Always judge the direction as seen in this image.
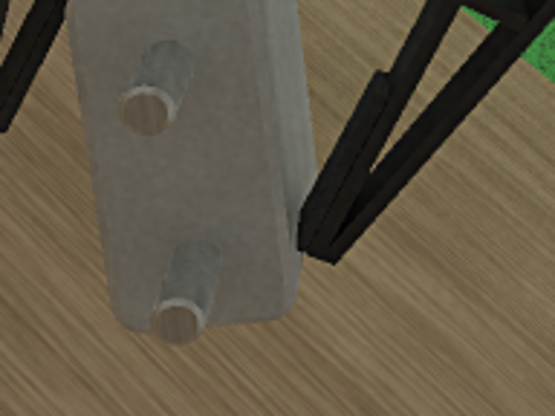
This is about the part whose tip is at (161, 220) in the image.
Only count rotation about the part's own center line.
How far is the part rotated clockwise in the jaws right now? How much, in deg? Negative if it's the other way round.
-31

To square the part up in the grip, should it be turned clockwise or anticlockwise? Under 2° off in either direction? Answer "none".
Clockwise
